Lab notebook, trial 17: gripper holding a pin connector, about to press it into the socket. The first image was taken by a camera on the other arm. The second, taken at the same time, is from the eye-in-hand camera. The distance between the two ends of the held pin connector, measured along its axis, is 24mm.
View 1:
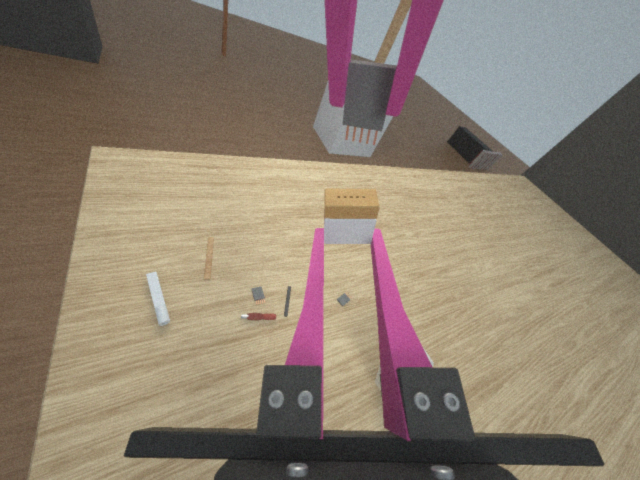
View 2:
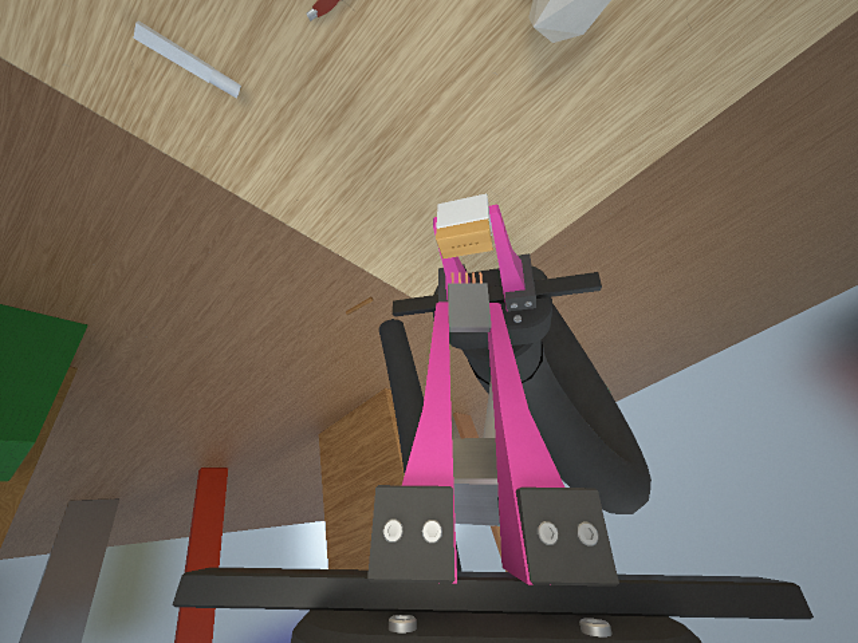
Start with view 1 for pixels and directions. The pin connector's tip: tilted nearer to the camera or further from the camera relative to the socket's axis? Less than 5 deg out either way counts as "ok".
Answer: ok
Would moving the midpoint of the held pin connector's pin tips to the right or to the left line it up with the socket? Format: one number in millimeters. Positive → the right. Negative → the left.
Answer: -0.7
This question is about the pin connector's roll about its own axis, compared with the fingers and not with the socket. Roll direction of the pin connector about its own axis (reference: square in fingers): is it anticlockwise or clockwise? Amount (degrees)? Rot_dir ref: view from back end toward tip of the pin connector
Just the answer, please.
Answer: 0 deg
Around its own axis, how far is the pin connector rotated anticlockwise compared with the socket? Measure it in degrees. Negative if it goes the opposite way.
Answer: -16
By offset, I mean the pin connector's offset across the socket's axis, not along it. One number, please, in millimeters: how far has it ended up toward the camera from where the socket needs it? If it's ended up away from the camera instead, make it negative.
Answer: -6.0 mm
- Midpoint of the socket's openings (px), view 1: [351, 196]
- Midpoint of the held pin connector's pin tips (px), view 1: [360, 142]
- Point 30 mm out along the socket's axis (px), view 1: [360, 122]
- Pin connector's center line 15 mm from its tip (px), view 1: [367, 97]
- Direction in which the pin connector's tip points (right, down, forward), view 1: [-0.03, 0.63, 0.78]
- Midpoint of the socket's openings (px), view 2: [464, 245]
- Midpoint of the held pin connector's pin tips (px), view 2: [466, 273]
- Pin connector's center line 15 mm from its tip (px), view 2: [468, 307]
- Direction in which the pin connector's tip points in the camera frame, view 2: [0.01, -0.85, 0.52]
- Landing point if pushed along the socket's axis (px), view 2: [465, 234]
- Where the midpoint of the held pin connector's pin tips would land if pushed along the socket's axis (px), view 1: [354, 188]
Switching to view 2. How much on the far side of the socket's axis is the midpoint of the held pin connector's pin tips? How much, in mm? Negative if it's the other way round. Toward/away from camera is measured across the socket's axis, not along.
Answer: -6.0
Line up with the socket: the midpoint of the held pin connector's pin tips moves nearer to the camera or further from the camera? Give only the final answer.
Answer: Further
